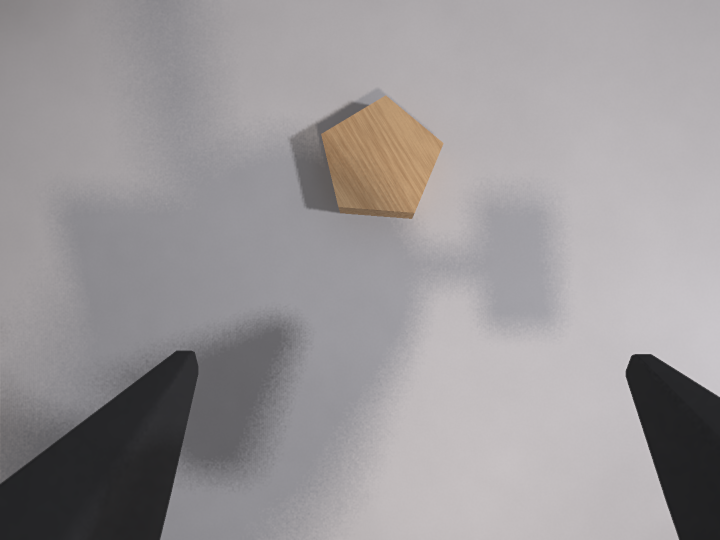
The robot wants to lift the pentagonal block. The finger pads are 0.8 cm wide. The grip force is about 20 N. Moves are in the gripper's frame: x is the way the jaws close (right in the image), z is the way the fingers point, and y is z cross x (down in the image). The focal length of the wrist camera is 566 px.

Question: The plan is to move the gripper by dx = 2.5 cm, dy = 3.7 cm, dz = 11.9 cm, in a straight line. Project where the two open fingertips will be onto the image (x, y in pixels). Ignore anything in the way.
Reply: [332, 233] and [566, 233]

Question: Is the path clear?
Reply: No.
